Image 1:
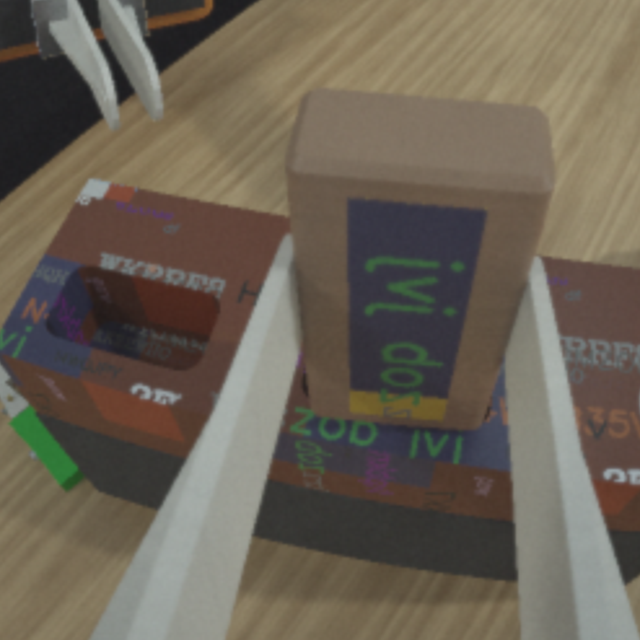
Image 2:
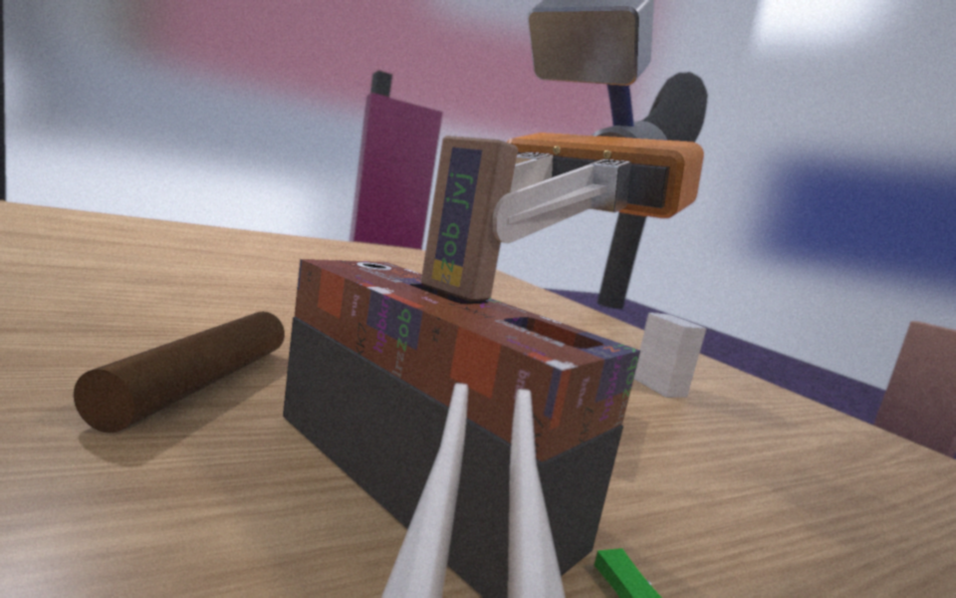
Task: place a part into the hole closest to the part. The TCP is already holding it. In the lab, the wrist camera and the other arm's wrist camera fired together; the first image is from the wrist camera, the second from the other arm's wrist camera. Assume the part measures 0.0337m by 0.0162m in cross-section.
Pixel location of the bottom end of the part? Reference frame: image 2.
[454, 292]
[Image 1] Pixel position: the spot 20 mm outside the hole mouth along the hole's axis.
[405, 319]
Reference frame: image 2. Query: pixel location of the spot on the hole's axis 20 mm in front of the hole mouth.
[455, 251]
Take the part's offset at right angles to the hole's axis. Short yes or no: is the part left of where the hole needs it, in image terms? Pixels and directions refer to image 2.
No
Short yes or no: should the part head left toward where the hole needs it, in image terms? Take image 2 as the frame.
Yes
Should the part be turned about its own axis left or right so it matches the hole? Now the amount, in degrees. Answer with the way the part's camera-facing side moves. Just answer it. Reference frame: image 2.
left, 5 deg
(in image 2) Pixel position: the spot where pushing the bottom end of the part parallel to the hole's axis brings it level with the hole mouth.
[454, 292]
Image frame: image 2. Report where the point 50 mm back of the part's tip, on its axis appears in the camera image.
[472, 186]
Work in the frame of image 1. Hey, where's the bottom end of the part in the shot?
[398, 391]
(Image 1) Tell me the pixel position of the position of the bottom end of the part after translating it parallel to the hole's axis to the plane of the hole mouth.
[398, 392]
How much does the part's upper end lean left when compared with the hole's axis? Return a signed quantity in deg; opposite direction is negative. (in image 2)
0
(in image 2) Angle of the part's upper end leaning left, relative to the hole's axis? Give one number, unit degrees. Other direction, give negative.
0
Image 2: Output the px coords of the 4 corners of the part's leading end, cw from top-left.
[422, 285], [440, 284], [488, 300], [470, 301]
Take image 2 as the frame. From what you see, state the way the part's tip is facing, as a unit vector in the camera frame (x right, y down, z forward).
[-0.17, 0.97, 0.19]
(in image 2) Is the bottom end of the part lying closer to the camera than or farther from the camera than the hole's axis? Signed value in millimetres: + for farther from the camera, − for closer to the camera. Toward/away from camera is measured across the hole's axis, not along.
3.7
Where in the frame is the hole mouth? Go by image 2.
[448, 293]
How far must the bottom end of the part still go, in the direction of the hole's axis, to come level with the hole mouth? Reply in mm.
0.1 mm
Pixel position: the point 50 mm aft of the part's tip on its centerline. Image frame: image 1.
[414, 234]
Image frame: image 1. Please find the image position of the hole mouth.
[400, 371]
